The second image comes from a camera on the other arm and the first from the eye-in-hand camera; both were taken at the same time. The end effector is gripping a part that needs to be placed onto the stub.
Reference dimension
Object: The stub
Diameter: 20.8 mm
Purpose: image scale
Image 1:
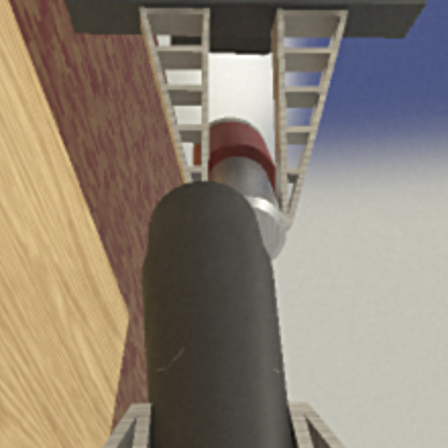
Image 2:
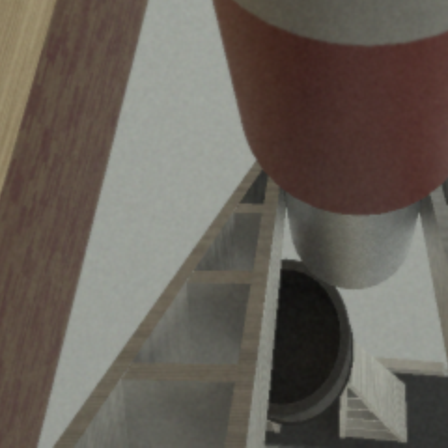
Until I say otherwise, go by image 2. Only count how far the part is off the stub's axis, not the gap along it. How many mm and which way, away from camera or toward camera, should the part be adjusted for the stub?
9.4 mm away from the camera.

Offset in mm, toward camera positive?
9.4 mm

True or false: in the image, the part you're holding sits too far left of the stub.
True

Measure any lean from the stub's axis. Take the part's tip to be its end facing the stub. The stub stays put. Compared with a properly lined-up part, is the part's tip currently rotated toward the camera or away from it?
The tip is rotated 4° toward the camera.

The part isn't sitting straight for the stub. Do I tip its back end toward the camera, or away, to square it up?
Toward
